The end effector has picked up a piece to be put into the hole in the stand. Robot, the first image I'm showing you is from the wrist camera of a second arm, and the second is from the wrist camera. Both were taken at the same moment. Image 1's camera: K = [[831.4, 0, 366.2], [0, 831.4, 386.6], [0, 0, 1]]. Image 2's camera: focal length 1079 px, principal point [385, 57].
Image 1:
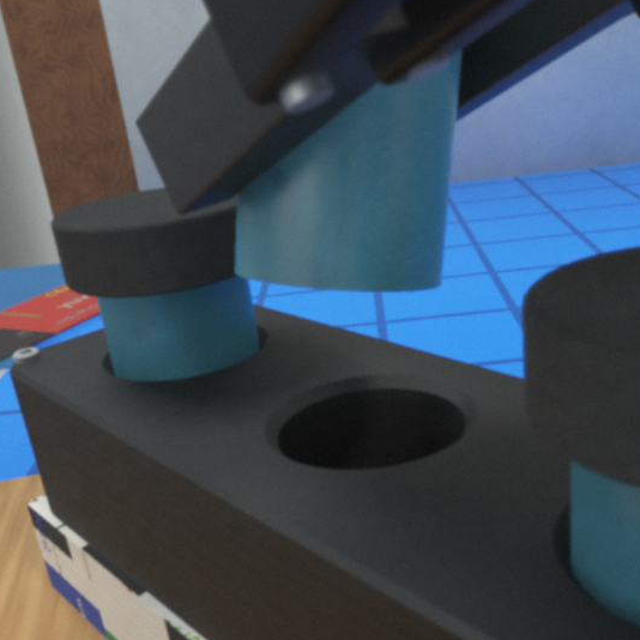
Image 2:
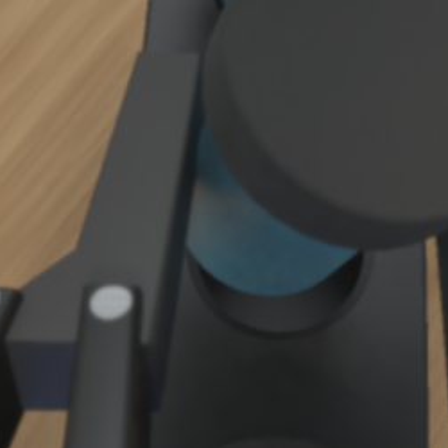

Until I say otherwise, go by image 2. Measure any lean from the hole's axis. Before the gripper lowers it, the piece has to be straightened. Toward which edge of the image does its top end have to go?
Left

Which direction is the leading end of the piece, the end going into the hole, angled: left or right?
left

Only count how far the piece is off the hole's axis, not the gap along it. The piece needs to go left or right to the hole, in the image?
Right

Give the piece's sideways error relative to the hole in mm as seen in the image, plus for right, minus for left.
-3 mm
